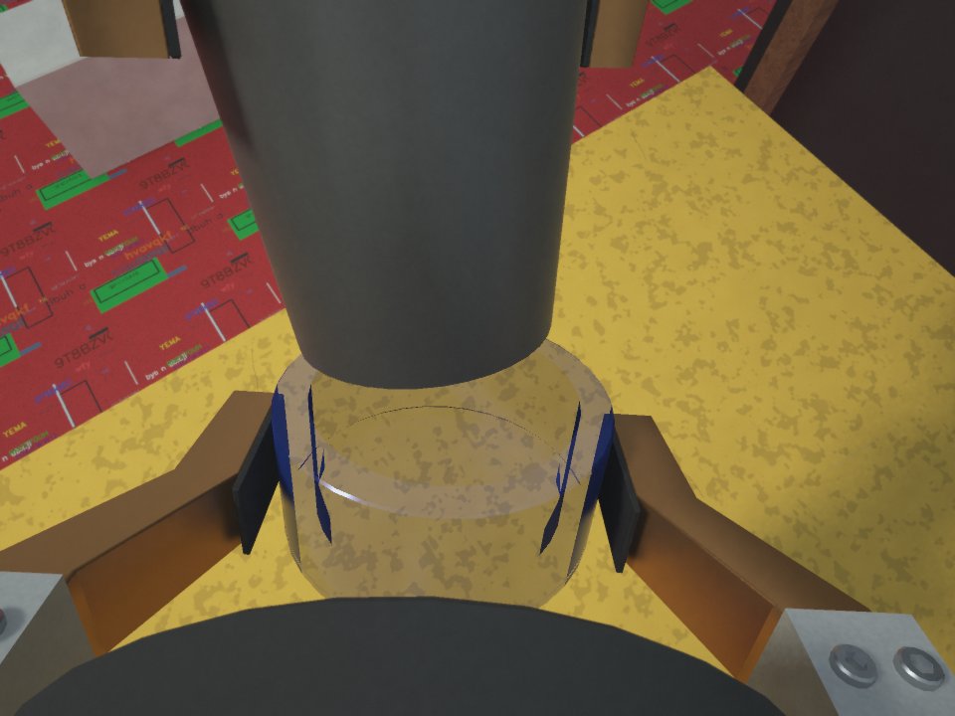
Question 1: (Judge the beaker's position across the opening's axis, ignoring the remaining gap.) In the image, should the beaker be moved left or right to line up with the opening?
Right
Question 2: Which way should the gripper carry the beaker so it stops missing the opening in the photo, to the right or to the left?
It should carry it to the right.
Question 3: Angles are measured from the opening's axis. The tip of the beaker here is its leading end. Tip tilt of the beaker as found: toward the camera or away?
As found, the tip is tilted 2.4° toward the camera.
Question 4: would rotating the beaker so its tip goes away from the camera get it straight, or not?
yes
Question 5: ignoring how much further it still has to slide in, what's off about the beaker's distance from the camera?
it's too far
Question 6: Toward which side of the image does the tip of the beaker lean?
Right
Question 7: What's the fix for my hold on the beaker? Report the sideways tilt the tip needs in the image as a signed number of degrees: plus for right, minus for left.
-7.7°
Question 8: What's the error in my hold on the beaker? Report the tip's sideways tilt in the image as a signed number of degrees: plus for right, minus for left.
7.7°
